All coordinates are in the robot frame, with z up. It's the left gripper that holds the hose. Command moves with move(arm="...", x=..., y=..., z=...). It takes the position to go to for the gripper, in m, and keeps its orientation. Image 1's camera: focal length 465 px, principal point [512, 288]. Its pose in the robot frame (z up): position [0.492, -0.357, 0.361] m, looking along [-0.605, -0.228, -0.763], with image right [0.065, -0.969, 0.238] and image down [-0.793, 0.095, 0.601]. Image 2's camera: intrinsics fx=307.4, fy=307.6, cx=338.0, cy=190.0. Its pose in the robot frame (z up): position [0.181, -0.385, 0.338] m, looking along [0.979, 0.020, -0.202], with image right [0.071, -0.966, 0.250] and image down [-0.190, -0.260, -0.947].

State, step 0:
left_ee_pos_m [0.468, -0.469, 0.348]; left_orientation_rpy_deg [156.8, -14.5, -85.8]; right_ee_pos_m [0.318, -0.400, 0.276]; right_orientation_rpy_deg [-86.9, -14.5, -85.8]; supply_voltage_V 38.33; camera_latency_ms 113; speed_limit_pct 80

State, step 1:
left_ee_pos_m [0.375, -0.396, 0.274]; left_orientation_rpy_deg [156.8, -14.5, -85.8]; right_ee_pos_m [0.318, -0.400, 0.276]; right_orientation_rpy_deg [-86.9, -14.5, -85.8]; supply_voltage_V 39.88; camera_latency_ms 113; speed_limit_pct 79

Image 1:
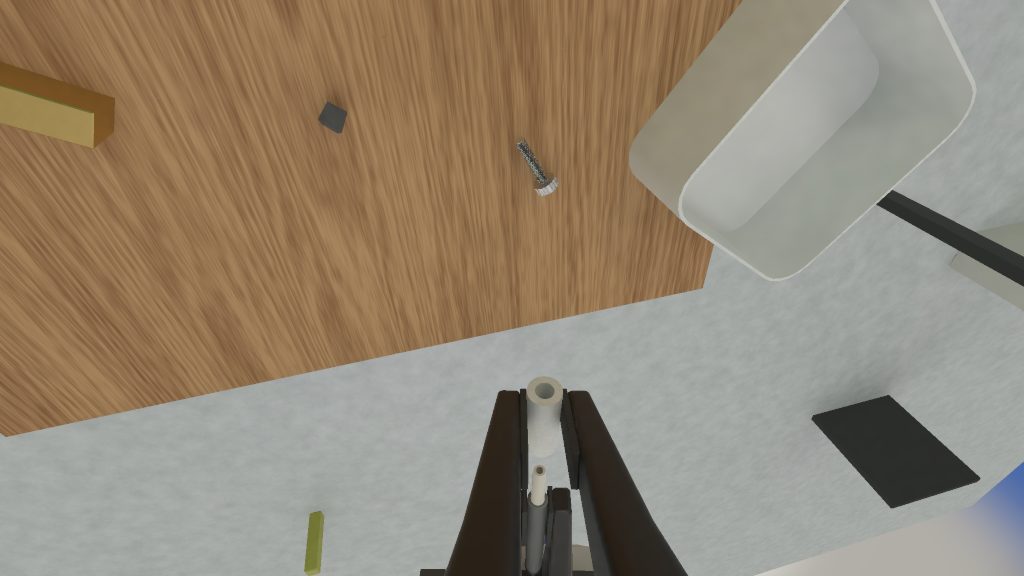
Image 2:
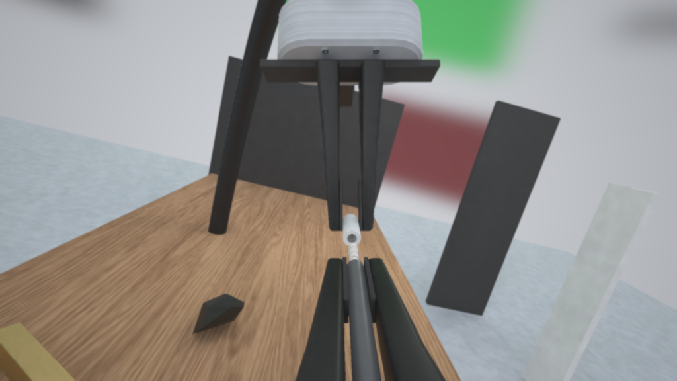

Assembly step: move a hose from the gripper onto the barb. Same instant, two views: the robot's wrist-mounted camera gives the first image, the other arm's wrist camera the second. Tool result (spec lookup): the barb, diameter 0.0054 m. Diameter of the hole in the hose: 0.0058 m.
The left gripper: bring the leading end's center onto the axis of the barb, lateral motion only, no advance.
move(arm="left", x=0.375, y=-0.395, z=0.276)
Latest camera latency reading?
113 ms
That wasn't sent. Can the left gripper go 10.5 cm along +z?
move(arm="left", x=0.375, y=-0.396, z=0.379)
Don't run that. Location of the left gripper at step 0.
[0.468, -0.469, 0.348]
